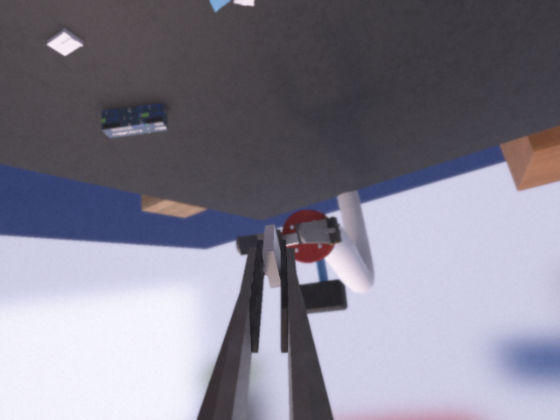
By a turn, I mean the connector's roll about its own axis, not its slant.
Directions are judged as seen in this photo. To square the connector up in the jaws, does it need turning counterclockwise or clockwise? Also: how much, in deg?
Clockwise, 11°
